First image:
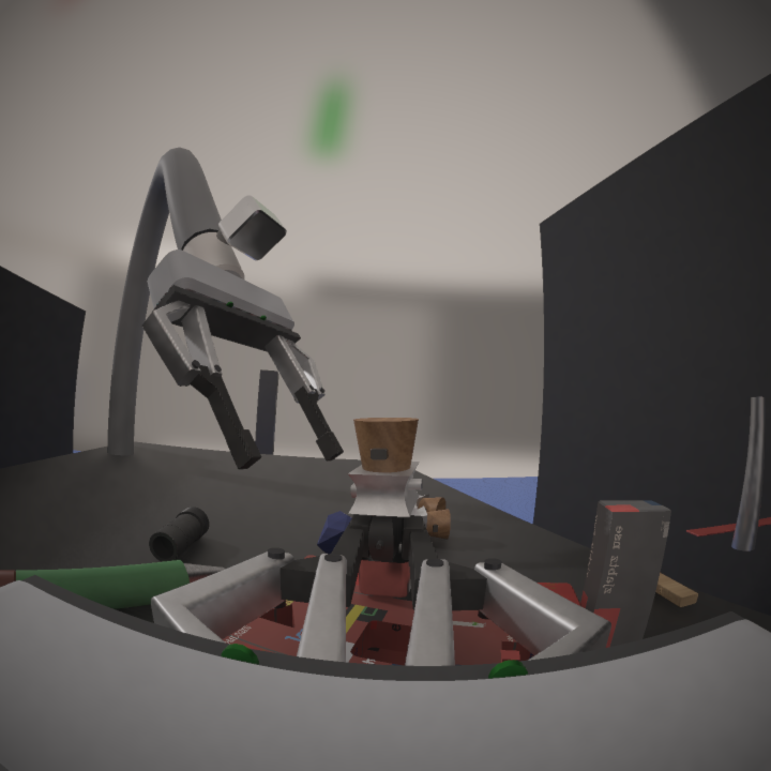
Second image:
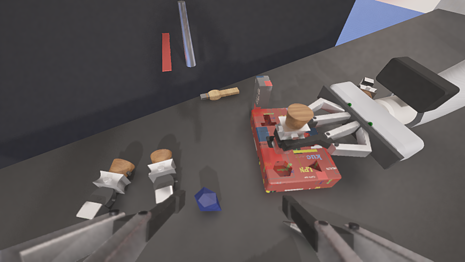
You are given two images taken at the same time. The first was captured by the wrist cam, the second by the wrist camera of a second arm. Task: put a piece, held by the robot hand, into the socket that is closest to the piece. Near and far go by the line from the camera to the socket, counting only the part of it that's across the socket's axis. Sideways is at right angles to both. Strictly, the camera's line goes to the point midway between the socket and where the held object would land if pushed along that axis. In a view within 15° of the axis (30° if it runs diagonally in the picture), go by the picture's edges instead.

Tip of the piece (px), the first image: (387, 585)
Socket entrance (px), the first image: (419, 591)
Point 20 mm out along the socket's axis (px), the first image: (423, 543)
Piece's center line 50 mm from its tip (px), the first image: (386, 457)
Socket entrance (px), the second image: (274, 141)
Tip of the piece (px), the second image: (280, 147)
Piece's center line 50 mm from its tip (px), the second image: (295, 121)
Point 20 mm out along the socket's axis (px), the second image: (277, 131)
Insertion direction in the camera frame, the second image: [-0.03, 0.65, 0.76]
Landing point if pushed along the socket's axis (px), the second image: (279, 148)
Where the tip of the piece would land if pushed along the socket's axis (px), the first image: (386, 590)

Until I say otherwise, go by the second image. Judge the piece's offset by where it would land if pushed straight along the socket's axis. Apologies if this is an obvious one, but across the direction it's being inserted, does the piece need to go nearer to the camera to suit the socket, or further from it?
further

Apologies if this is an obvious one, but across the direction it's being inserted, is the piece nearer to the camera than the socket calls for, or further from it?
nearer

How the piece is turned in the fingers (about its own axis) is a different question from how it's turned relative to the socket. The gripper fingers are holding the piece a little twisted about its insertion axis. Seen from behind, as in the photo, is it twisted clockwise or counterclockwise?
Clockwise

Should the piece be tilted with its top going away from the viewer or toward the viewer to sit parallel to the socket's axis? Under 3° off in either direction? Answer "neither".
neither

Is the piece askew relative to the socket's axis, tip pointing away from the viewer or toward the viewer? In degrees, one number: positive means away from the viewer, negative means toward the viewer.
+1

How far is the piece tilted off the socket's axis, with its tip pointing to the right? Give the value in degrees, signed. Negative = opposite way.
-5

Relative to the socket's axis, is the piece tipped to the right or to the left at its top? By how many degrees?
Right, 5°
